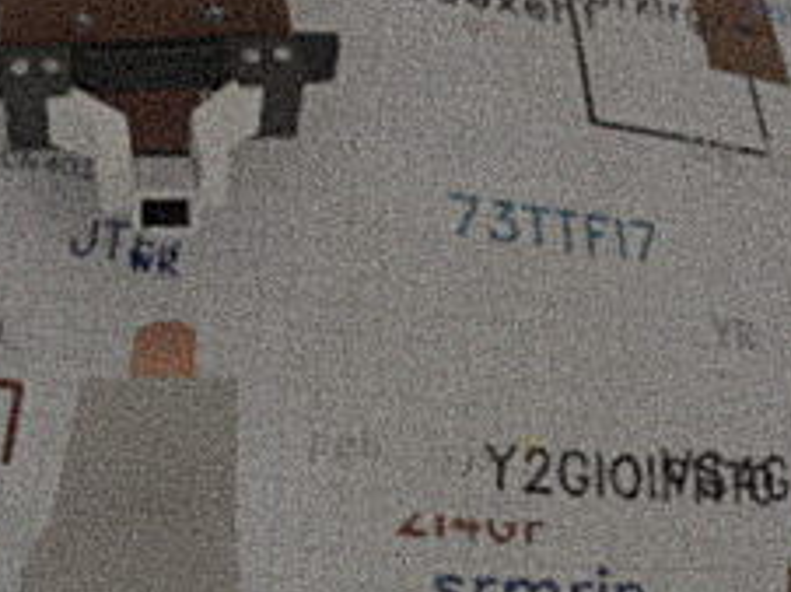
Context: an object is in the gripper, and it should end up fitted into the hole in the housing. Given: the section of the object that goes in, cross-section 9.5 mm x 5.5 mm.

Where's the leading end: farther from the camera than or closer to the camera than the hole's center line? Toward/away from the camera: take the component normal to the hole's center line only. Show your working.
Leading end at [168, 327], hole at [165, 213]
Gap along the axis ≈ 68.7 mm
Pushed straight in, it lands at [154, 157]
Its miss has a component of 56.3 px closer to the camera
Scale that way ≈ 4.05 px/mm
Offset = 56.3 / 4.05 = 13.9 mm
Answer: closer
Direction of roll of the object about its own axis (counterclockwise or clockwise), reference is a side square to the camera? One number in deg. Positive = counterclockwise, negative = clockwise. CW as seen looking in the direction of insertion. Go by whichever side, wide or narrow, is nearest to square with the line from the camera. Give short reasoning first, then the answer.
Across its leading end, its midline runs from [154, 328] to [182, 327]
Square to the camera, that would run from [154, 326] to [182, 329]
So it's rolled about 8° counterclockwise
Answer: 8
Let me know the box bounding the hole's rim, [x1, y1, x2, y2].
[141, 199, 189, 226]
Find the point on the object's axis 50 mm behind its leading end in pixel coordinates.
[143, 552]
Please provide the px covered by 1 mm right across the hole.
4.4
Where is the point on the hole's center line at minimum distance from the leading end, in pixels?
[181, 396]
